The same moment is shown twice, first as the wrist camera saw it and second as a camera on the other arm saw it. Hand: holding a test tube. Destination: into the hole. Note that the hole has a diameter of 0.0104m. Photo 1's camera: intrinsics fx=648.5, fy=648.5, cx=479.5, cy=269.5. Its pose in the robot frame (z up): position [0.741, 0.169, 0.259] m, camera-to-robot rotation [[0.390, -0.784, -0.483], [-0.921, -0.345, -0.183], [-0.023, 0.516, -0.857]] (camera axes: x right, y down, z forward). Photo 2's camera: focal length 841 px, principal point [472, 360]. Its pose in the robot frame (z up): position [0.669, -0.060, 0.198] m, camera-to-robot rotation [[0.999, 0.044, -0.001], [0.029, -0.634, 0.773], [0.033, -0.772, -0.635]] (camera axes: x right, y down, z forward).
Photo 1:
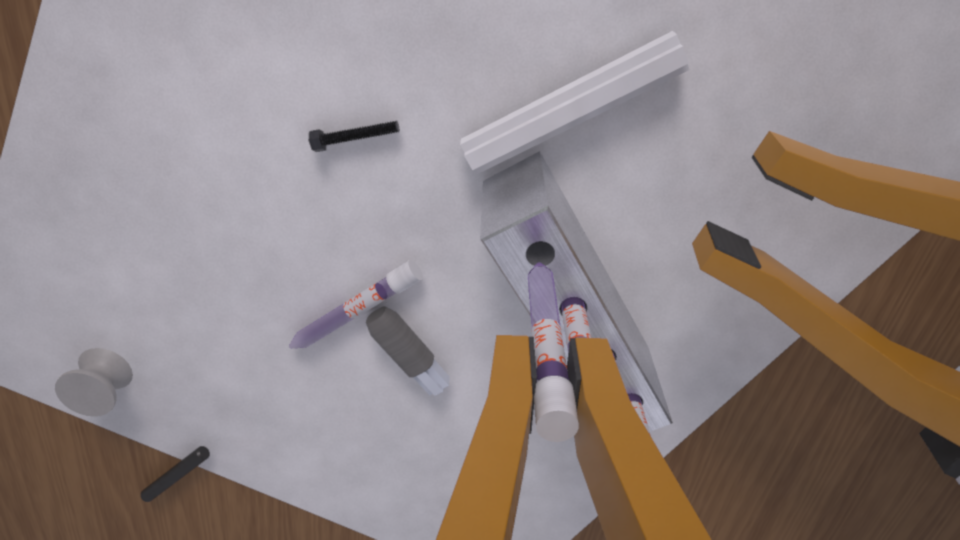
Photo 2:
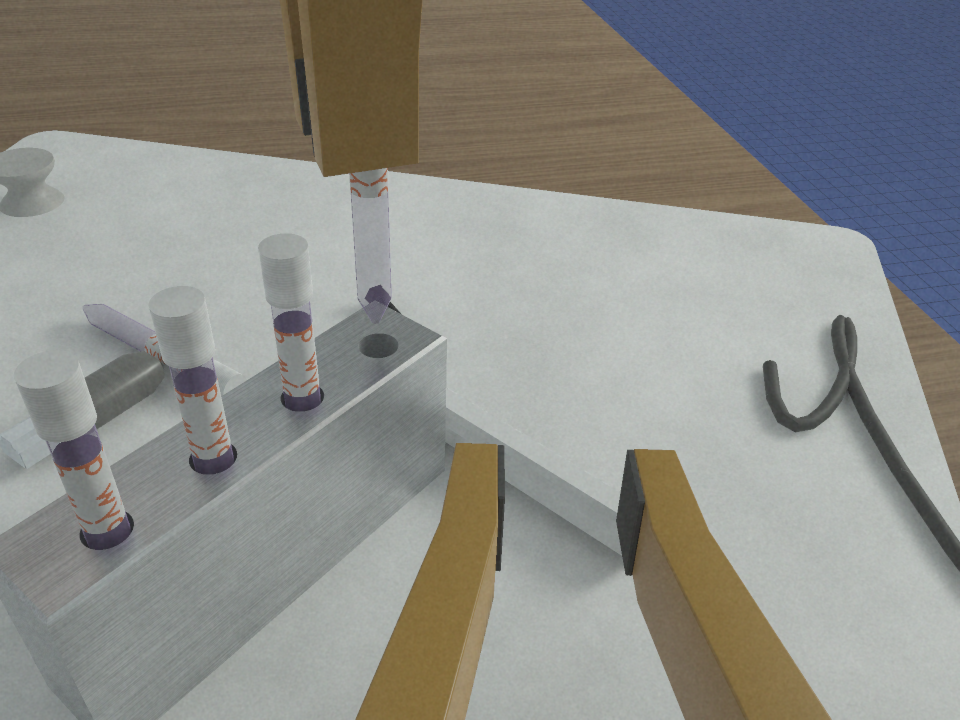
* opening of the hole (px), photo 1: [540, 254]
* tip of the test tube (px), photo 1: [539, 265]
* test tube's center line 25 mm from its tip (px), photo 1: [543, 306]
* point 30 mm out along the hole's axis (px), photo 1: [545, 302]
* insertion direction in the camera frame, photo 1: [0.02, -0.52, 0.86]
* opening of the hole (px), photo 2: [378, 345]
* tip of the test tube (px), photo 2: [375, 321]
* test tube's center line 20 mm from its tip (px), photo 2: [372, 254]
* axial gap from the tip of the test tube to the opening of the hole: 7.3 mm
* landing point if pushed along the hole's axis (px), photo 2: [376, 343]
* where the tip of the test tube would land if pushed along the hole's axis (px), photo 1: [537, 254]
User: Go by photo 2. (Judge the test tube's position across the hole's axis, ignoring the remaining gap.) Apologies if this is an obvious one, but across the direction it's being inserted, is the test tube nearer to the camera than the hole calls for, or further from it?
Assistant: further
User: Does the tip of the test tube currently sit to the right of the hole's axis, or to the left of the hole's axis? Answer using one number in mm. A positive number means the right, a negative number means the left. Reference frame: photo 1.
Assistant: -0.8
